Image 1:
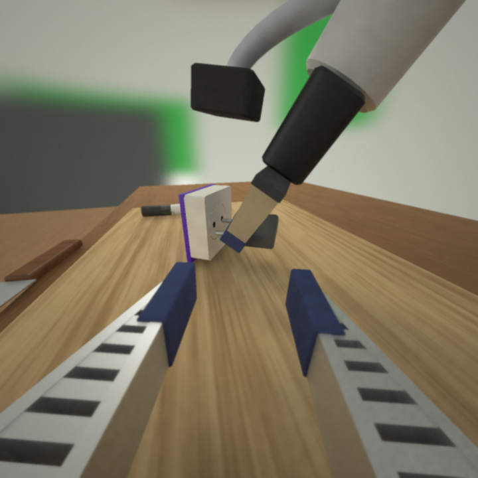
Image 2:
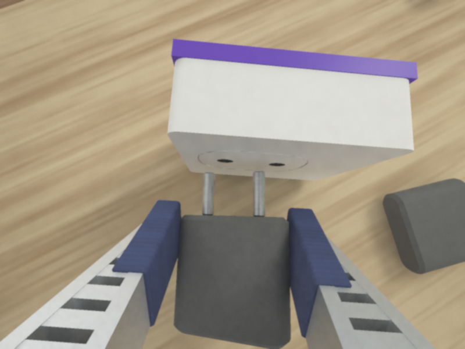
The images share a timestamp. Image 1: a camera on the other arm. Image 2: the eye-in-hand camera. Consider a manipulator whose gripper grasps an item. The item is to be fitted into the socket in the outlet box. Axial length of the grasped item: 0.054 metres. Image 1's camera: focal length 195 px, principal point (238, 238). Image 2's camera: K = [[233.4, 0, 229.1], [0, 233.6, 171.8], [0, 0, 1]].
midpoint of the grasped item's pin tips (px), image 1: (219, 226)
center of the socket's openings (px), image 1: (218, 221)
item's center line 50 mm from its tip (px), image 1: (271, 230)
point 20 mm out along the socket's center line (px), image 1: (237, 223)
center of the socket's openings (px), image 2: (251, 162)
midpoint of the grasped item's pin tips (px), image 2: (233, 172)
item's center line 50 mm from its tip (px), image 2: (230, 319)
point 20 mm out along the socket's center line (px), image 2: (248, 218)
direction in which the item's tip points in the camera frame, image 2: [0.02, -0.98, 0.17]
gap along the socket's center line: 3.5 mm
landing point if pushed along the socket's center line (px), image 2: (233, 163)
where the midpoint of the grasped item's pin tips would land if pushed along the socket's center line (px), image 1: (215, 226)
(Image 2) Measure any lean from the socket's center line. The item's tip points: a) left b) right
a
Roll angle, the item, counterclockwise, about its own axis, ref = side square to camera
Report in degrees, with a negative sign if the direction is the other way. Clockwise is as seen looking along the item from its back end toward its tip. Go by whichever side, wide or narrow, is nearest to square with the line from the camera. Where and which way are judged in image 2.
15
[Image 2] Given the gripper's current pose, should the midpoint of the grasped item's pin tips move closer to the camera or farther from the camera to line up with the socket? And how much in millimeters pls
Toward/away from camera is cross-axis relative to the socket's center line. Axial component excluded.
closer, 1.9 mm
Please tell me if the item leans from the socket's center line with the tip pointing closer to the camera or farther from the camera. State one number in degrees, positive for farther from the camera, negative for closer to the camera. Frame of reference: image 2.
0
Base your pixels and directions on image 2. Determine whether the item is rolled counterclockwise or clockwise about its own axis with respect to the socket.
counterclockwise
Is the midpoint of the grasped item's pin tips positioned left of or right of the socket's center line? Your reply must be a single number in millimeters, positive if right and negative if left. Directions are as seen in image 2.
-6.3
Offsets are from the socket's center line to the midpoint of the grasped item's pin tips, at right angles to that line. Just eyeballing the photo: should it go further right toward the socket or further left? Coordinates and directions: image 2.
It should go further right.
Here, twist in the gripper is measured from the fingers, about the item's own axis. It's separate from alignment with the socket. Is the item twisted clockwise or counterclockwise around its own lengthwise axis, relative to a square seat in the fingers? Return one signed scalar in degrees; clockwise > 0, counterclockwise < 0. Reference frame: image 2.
-15
